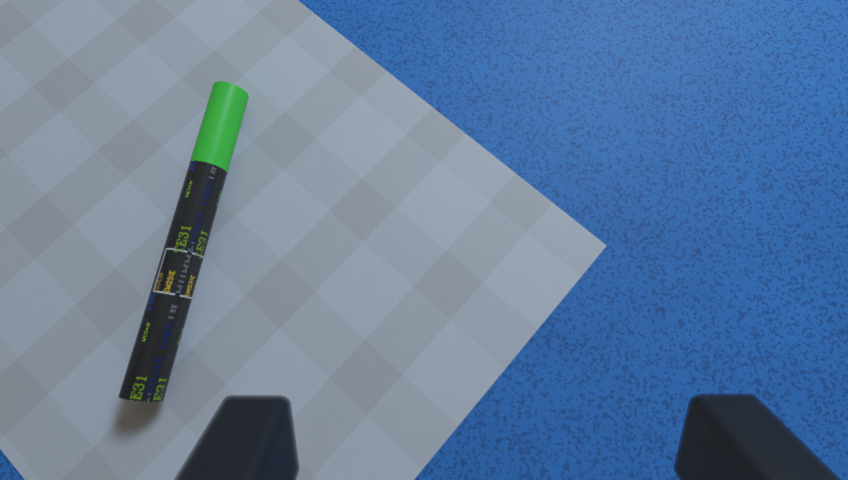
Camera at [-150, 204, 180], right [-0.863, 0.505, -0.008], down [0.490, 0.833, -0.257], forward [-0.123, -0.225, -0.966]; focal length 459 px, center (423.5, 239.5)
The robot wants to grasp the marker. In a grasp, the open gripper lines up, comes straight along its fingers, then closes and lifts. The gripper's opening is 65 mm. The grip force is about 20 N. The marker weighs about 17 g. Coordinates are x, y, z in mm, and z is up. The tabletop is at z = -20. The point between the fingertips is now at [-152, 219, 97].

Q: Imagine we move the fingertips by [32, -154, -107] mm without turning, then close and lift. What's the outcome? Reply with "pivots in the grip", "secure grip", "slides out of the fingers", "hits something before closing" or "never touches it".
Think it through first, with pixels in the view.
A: Open fingertips: [148, 127] and [289, 125]
Their height above the table: 10 mm
Way in: clear.
The fingers overlap it by 13 mm from their tips.
Width at the pads: 16 mm
Once gripped, the pads press on it about 10° from head-on.
Weight: about 17 g
Center of mass: [190, 230]
The pads can hold that.
Answer: secure grip

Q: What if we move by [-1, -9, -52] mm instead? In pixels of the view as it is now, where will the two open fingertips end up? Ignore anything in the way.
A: [336, 376] and [566, 375]

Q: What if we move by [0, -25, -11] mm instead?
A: [256, 314] and [574, 313]

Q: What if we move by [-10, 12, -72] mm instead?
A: [402, 417] and [606, 417]

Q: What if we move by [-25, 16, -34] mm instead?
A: [458, 418] and [731, 417]
